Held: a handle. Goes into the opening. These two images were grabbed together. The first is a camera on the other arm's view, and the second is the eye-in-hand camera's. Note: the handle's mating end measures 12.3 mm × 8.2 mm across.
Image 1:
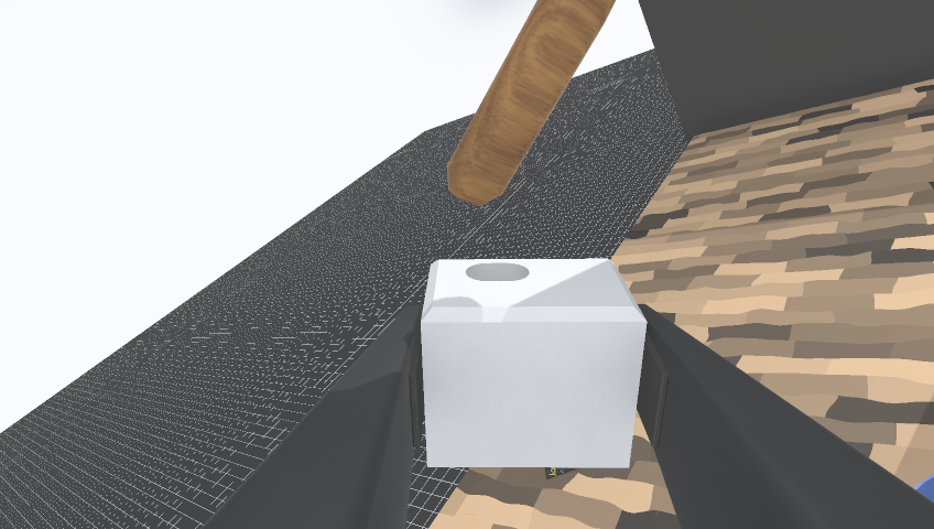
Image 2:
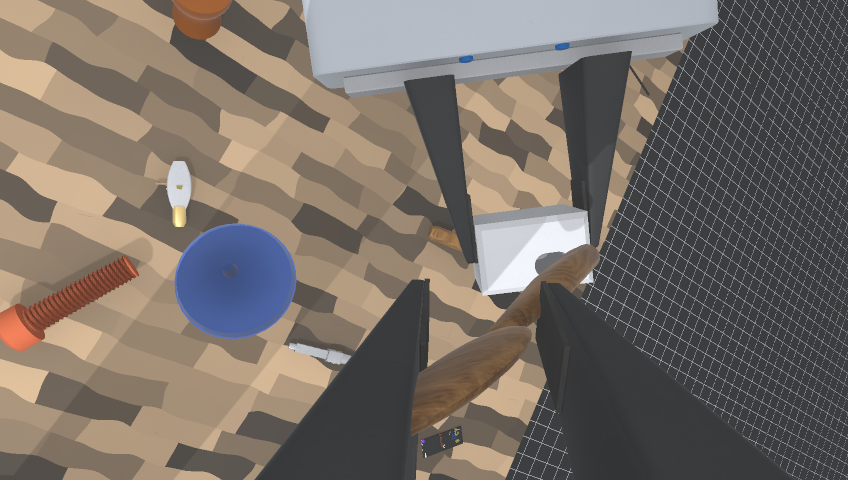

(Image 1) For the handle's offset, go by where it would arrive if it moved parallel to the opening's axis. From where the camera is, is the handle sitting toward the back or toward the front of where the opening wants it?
front
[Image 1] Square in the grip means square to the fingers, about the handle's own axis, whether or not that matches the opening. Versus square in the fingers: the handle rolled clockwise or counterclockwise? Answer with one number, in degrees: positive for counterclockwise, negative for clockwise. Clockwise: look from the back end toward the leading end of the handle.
33
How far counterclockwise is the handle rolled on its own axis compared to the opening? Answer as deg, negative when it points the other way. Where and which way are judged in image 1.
24
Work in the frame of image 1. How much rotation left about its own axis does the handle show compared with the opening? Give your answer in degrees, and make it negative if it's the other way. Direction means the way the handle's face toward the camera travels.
-24
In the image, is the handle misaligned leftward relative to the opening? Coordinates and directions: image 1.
Yes
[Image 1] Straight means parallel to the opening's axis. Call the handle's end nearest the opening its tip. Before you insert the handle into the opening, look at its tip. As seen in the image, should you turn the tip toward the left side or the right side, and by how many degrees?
The right side, 29 degrees
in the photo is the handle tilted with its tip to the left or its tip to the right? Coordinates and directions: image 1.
left
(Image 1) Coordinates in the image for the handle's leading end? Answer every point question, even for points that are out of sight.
[465, 196]
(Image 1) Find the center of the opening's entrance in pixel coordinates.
[497, 271]
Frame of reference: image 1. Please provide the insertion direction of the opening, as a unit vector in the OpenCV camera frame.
[0.01, 0.92, 0.38]
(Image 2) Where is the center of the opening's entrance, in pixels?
[553, 264]
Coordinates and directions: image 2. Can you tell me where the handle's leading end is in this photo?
[584, 256]
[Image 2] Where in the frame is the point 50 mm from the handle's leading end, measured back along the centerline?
[537, 299]
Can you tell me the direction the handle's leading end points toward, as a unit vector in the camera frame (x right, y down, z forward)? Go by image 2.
[0.49, -0.17, 0.85]
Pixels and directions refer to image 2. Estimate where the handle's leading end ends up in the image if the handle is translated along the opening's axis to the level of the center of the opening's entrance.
[569, 247]
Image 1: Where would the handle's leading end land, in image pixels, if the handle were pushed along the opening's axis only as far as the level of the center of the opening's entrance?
[466, 283]
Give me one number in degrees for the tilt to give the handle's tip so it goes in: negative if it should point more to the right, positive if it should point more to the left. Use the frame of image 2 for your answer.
+29°
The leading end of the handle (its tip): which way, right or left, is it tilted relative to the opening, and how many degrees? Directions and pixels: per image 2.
Right, 29°
